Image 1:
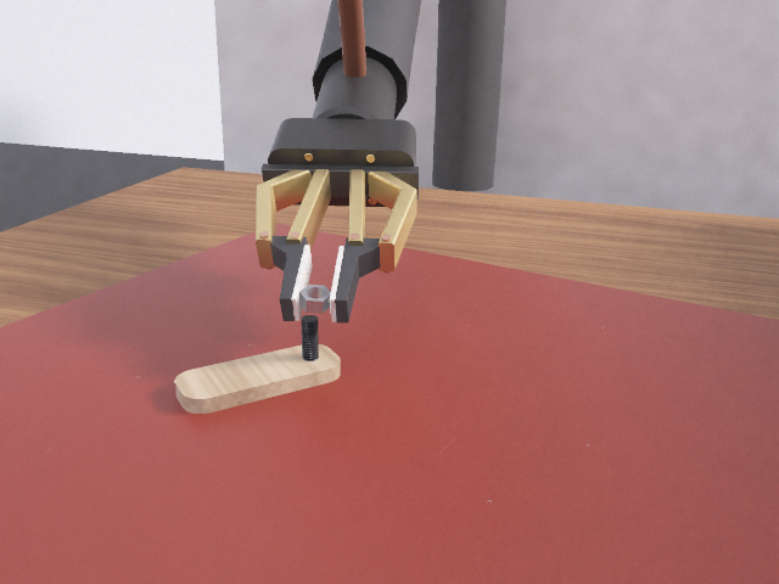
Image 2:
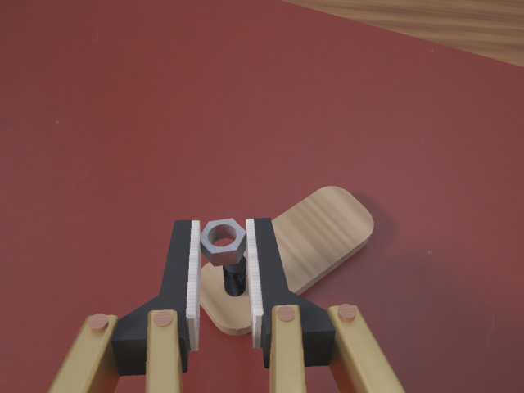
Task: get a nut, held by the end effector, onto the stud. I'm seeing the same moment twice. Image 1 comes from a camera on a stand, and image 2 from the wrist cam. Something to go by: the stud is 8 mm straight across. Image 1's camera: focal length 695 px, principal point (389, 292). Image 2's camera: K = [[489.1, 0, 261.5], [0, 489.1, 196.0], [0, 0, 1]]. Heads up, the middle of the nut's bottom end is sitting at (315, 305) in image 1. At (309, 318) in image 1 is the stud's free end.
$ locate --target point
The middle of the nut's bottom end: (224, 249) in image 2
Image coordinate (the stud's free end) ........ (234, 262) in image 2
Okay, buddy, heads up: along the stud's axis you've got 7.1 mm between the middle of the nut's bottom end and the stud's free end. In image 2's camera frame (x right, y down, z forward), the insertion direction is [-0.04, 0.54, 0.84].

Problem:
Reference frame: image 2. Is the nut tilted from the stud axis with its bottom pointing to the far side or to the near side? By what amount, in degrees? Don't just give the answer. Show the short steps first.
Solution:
If it were straight, the nut would be seen about 27° from end-on
It's seen about 39° from end-on
Its rear end leans 39 - 27 = 12° to the far side, so its bottom points to the near side
Final answer: near side, 12°
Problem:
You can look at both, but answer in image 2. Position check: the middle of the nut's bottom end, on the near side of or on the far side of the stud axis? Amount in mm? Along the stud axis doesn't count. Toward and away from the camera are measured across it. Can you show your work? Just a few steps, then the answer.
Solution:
Image 2: bottom at (224, 249), stud at (234, 262)
Image 1: bottom at (315, 305), stud at (309, 318)
Let g be the gap along the axis, d the offset away from image 2's camera, and s the offset to the right in image 2
s ≈ -3.0 mm
In image 2 it looks 4.1 mm out along the axis: 0.43 g + 0.9 d + 0.02 s = 4.1
In image 1 it looks 5.8 mm out along the axis: 0.91 g - 0.4 d + 0.07 s = 5.8
Solving: g = 7.1 mm, d = 1.2 mm
Final answer: far side, 1.2 mm
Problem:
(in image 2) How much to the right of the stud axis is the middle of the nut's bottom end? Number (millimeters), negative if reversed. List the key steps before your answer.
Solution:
Bottom at (224, 249), stud at (234, 262)
Gap along the axis ≈ 7.1 mm
Pushed straight on, it lands at (225, 259)
Its miss has a component of 9.1 px left
Scale that way ≈ 3.09 px/mm
Offset = 9.1 / 3.09 = 2.9 mm
Final answer: -2.9
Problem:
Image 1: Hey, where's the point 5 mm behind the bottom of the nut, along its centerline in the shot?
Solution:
(315, 296)
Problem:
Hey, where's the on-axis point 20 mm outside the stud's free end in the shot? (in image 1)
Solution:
(309, 277)
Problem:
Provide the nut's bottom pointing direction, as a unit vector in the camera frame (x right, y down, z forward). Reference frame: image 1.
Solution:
[-0.09, 0.83, 0.56]
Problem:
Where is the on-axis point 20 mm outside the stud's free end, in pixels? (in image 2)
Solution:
(233, 232)
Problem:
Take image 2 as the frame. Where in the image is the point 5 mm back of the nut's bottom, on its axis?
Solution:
(222, 239)
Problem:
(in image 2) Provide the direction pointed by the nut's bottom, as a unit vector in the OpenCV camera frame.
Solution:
[0.06, 0.70, 0.71]
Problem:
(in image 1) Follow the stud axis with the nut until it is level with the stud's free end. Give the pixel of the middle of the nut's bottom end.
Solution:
(315, 319)
